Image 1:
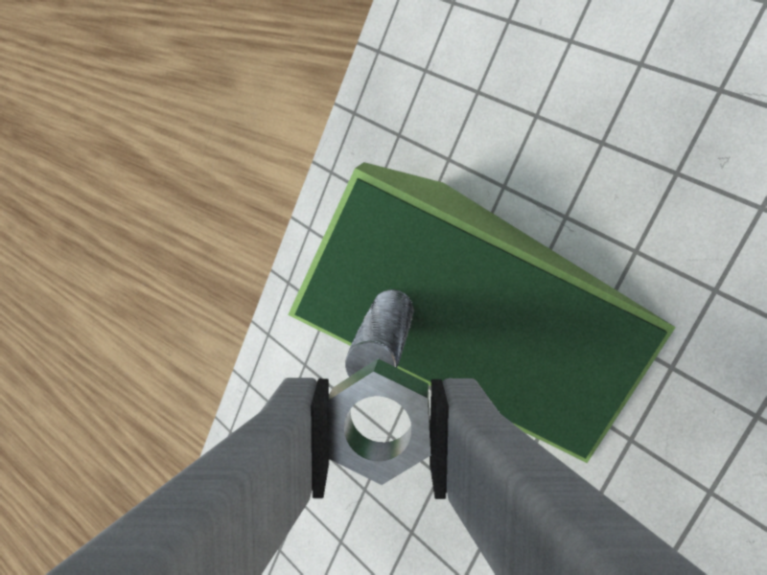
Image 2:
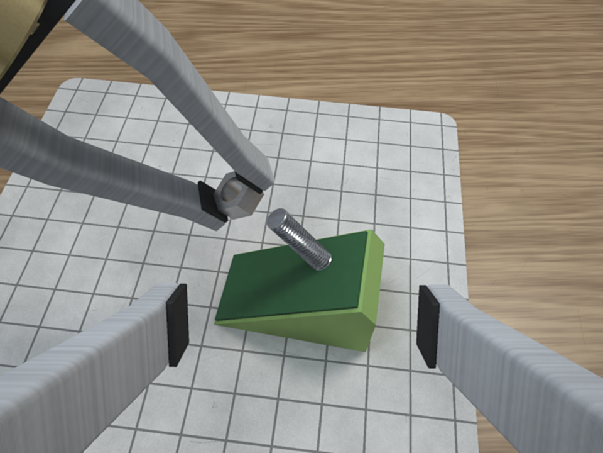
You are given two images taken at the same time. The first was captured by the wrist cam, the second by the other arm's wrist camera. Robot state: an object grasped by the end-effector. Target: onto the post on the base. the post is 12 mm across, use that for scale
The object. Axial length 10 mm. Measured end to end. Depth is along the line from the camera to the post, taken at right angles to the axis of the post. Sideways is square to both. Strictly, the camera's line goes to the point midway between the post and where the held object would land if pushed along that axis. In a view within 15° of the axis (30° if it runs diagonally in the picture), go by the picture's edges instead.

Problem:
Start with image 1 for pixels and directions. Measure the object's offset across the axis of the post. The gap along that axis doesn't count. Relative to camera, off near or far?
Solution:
Far
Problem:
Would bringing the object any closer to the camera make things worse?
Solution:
No
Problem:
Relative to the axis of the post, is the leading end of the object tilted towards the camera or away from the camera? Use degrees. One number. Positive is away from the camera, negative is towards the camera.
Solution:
7.8
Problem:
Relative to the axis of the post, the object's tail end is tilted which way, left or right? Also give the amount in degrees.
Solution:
0.6° right
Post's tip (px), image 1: (370, 366)
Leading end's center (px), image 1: (382, 411)
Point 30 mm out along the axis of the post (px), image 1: (345, 427)
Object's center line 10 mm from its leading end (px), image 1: (377, 428)
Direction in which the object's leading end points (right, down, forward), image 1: [0.08, -0.15, 0.99]
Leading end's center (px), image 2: (245, 199)
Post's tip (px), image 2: (276, 217)
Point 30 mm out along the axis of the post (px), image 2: (236, 180)
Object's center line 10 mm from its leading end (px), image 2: (231, 189)
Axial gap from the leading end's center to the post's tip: 1.65 cm
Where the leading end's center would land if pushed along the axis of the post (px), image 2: (267, 218)
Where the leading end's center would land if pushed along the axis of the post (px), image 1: (391, 379)
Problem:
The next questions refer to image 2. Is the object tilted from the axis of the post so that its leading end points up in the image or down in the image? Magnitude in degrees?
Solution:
5.5° up
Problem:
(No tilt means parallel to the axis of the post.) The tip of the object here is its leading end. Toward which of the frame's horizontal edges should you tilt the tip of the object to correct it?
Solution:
Toward the bottom edge
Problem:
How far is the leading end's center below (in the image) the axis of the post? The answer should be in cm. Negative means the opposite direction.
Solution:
0.33
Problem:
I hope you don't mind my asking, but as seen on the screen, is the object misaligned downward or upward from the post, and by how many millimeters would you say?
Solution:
Downward, 3.3 mm
